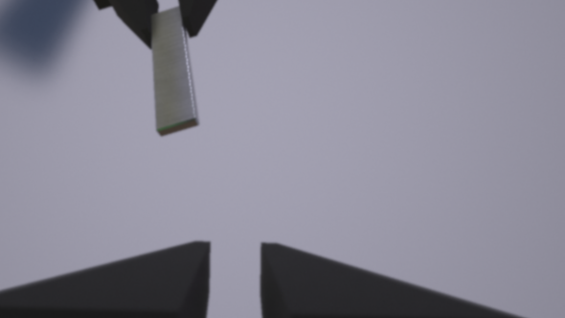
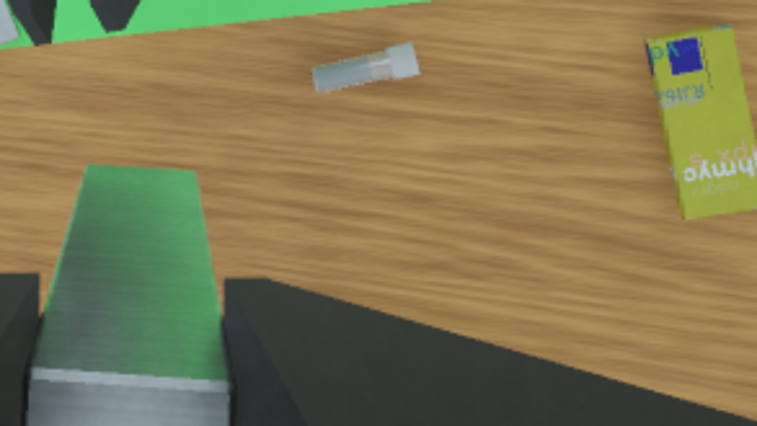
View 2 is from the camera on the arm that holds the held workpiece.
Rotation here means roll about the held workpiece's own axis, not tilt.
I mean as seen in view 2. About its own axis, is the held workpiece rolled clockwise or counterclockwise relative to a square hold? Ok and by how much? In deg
2° clockwise
